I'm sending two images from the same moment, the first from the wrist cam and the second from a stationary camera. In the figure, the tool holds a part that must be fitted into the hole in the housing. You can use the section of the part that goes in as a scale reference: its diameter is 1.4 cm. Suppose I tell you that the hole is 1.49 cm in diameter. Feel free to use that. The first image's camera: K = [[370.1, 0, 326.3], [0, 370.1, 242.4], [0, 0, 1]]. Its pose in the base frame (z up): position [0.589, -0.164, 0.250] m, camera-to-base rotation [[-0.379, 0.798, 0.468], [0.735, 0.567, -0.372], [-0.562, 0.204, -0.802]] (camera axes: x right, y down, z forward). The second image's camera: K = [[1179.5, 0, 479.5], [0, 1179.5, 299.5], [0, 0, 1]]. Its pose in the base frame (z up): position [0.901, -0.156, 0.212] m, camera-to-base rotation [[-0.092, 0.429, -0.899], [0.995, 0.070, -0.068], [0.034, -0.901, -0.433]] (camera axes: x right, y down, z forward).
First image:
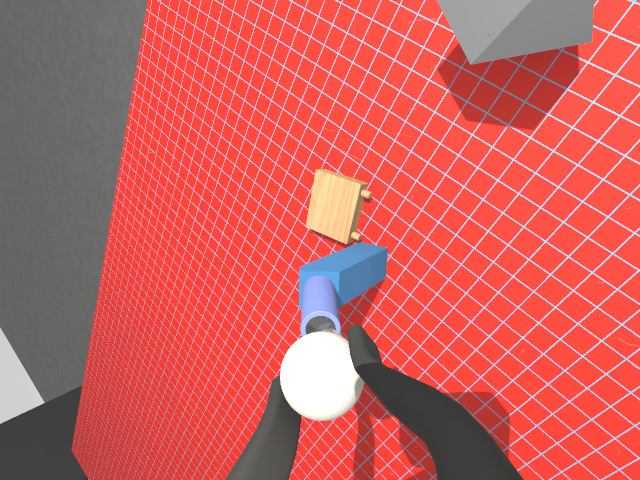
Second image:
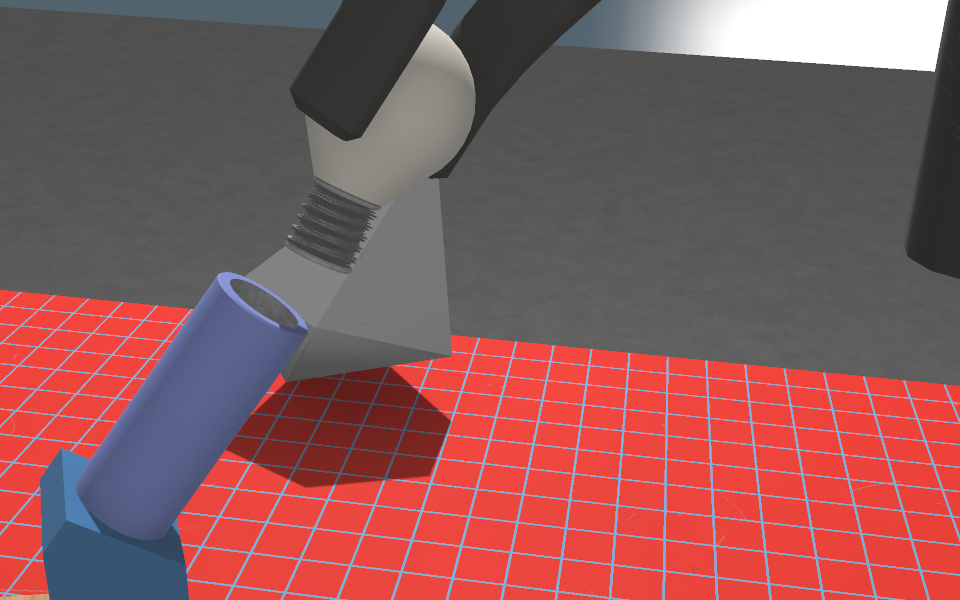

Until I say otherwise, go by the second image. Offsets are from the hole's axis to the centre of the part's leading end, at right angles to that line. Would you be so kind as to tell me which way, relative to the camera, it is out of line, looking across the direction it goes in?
Away from the camera

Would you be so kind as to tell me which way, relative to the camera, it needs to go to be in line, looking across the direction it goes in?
Toward the camera

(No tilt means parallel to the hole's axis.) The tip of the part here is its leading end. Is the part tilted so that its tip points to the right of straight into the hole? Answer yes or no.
yes

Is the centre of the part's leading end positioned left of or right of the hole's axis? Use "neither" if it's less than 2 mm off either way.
Right

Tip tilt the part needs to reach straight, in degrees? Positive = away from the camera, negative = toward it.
+6°

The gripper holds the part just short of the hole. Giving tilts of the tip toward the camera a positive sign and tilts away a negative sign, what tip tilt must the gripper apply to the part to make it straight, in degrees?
-6°
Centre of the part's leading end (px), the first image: (329, 342)
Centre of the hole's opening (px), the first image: (320, 329)
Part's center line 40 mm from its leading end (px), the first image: (320, 384)
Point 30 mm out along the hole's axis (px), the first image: (322, 365)
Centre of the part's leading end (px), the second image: (317, 259)
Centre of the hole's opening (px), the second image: (264, 303)
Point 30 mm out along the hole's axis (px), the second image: (357, 171)
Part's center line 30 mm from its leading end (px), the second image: (384, 110)
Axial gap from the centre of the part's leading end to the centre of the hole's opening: 12.1 mm
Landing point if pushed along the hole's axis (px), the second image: (281, 311)
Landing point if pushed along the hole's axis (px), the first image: (328, 329)
